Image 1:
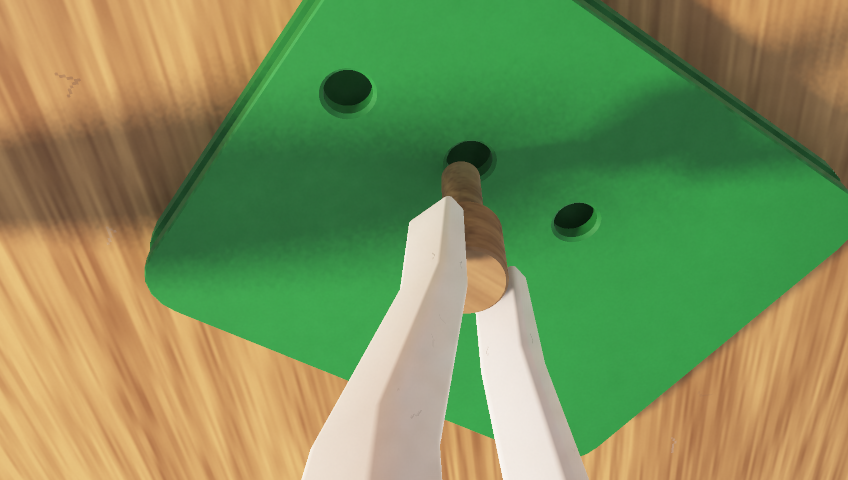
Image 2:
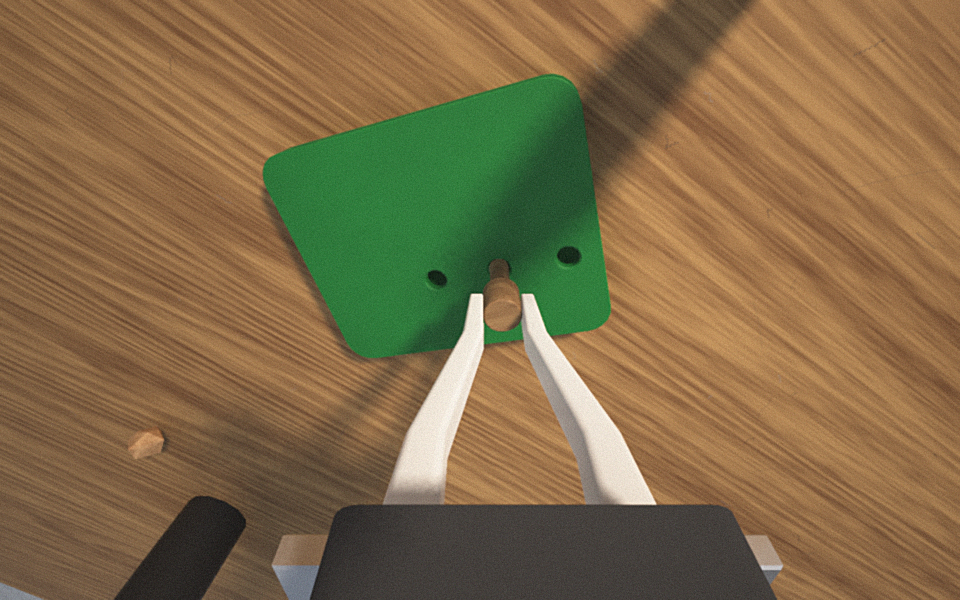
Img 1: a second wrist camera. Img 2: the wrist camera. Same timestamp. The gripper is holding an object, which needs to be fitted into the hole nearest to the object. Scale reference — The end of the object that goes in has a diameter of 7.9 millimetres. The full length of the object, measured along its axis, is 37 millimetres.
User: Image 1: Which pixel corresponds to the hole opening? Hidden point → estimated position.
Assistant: (469, 162)
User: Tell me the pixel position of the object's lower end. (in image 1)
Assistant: (460, 178)
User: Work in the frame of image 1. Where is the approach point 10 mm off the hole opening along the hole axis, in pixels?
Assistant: (476, 191)
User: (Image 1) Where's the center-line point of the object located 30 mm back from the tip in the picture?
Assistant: (466, 260)
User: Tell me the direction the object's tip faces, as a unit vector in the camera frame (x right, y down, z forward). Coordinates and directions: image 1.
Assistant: [0.00, -0.54, 0.84]
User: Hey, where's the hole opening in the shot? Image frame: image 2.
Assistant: (499, 269)
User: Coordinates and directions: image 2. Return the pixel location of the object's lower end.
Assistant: (498, 267)
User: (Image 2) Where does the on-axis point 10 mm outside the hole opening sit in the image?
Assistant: (496, 281)
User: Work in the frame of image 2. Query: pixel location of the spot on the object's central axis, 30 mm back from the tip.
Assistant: (501, 306)
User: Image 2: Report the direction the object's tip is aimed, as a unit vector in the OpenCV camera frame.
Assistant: [0.00, -0.54, 0.84]
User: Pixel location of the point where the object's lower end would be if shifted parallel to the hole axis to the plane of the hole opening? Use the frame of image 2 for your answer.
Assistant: (499, 263)
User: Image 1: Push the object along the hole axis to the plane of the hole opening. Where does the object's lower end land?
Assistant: (458, 170)
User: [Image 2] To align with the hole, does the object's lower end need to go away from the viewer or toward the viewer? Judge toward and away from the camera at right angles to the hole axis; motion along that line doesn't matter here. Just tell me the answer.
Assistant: away
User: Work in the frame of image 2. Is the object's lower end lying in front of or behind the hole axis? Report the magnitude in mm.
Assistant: in front, 2.8 mm
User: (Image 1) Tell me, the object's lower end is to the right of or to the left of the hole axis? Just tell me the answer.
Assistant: left
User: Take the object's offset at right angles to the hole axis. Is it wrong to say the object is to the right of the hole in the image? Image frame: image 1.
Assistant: Yes
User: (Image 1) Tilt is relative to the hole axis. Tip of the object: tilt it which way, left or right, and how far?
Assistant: 4° to the left
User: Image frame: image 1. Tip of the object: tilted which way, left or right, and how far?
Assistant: 4° to the right
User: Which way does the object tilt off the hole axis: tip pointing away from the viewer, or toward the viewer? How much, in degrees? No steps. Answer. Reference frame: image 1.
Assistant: away, 8°
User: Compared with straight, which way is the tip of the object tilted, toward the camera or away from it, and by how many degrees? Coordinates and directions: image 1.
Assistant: Away from the camera, 8°
